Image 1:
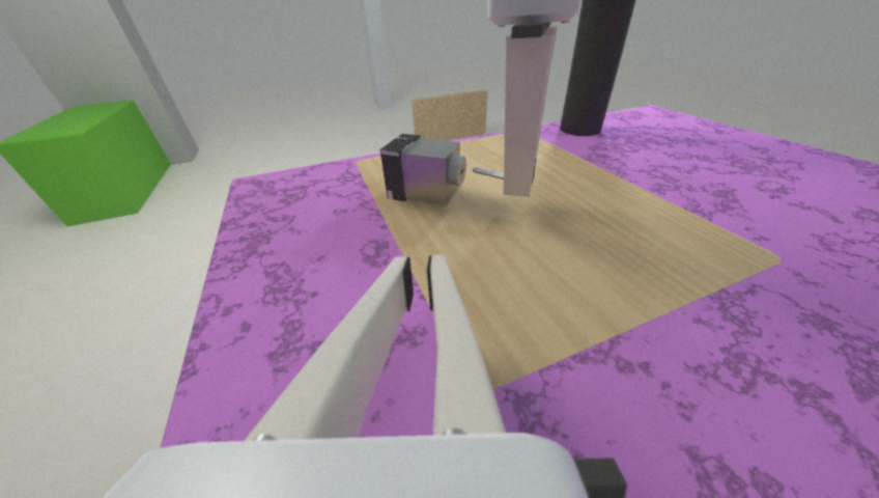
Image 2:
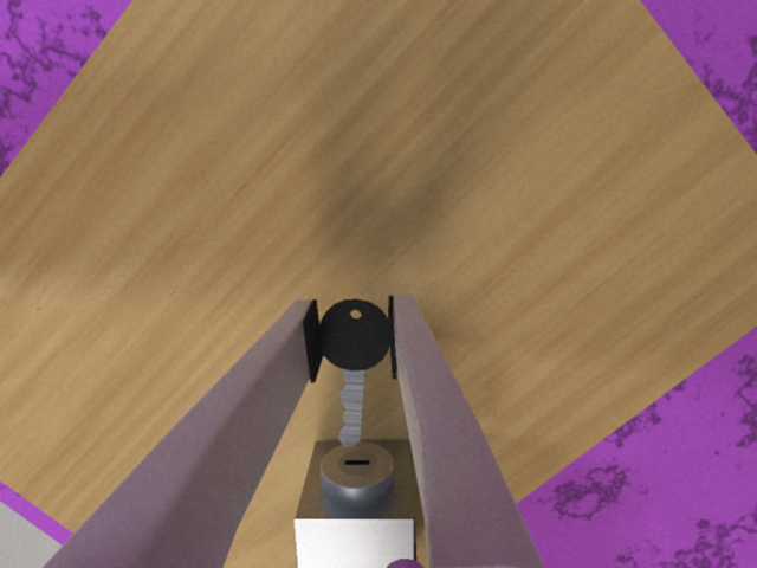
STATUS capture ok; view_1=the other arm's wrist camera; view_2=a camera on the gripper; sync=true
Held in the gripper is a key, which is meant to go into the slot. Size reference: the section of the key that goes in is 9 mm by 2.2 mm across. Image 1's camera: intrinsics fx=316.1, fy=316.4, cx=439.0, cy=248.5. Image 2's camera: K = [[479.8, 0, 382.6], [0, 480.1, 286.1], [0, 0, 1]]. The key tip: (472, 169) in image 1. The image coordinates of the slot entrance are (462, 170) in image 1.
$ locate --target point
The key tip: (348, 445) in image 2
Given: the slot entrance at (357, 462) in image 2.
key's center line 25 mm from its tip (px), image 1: (497, 174)
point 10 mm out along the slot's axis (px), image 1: (472, 172)
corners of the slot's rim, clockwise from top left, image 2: (345, 460), (369, 460), (369, 465), (344, 465)
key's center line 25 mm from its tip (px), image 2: (351, 384)
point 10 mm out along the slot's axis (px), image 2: (356, 440)
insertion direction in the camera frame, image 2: [0.02, 0.96, 0.29]
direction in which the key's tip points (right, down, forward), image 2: [-0.07, 0.97, 0.22]
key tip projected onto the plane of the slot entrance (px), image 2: (349, 465)
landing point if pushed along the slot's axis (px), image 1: (463, 167)
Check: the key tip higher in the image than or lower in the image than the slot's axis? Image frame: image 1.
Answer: higher
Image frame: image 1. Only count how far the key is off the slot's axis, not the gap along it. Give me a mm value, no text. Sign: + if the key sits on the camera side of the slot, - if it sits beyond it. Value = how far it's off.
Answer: -2
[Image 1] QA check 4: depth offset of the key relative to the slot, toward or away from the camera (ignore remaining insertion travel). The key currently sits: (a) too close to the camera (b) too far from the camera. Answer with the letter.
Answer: b
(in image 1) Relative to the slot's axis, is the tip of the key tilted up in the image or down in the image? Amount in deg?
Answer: 5.6° up
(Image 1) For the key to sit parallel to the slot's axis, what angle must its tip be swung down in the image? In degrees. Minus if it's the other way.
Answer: 5.6
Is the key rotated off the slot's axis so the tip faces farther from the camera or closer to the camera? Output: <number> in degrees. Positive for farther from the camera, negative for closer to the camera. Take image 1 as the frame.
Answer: 3.0
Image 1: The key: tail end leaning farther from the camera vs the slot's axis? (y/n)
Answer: no
